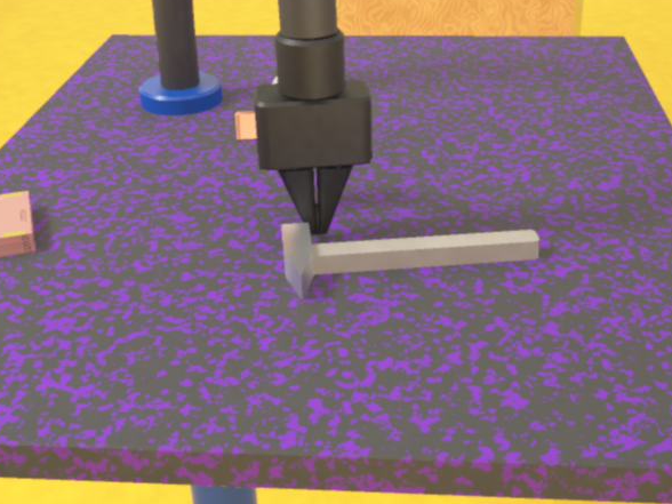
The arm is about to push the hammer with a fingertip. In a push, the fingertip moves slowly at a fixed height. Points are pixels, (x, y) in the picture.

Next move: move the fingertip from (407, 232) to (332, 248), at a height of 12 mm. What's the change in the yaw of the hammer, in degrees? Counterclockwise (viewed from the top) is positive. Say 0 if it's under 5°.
-15
